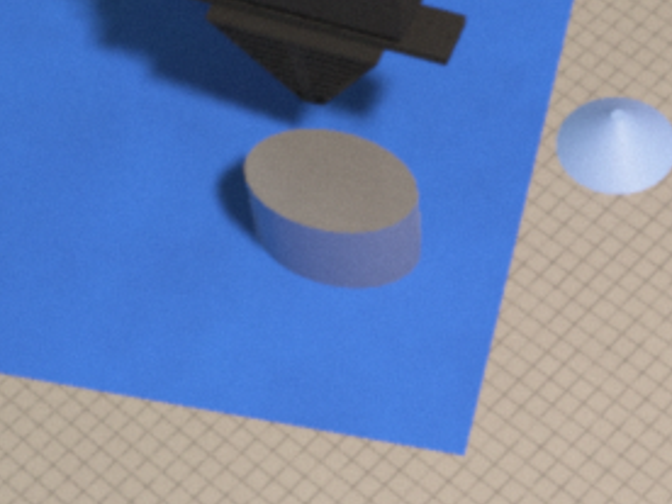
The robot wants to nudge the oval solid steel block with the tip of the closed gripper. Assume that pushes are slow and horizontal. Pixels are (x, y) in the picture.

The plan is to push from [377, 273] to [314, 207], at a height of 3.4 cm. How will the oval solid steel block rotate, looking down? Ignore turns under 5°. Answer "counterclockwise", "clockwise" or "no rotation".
clockwise
